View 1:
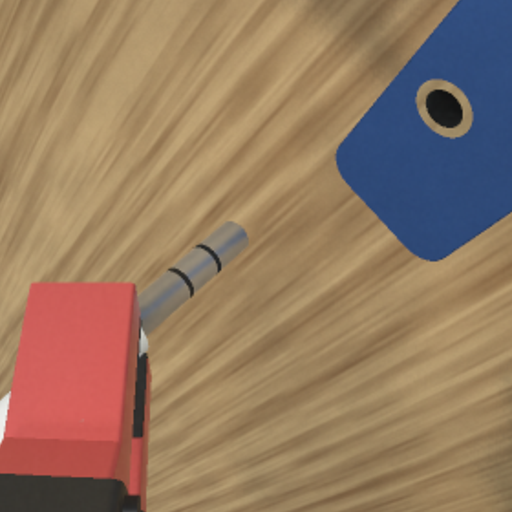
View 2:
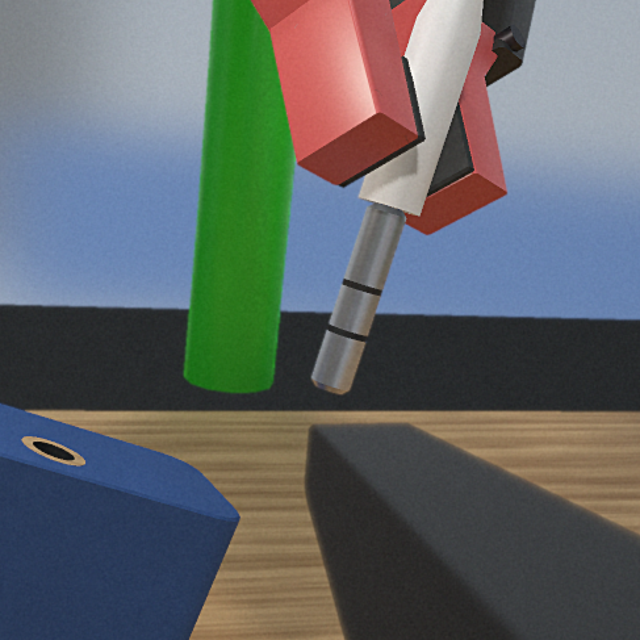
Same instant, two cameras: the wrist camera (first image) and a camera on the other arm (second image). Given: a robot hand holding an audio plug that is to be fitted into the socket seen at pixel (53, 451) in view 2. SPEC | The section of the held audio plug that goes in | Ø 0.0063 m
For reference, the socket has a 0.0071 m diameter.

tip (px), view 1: (238, 232)
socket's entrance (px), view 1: (444, 108)
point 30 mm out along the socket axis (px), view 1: (341, 198)
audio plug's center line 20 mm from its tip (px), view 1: (167, 294)
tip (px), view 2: (328, 389)
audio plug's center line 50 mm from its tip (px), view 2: (430, 79)
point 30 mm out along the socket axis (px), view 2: (123, 275)
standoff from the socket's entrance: 0.0250 m
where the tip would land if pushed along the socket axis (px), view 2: (267, 531)
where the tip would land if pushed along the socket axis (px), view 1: (318, 167)

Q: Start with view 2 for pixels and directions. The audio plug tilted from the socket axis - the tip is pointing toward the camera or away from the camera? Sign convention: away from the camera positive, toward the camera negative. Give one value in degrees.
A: +1

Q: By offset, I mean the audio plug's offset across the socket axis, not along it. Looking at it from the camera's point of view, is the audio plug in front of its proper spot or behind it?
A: behind

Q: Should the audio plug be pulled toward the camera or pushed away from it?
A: pulled

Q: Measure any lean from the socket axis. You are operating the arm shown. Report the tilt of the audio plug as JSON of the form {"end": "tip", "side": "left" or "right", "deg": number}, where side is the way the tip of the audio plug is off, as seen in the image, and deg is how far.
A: {"end": "tip", "side": "right", "deg": 5}
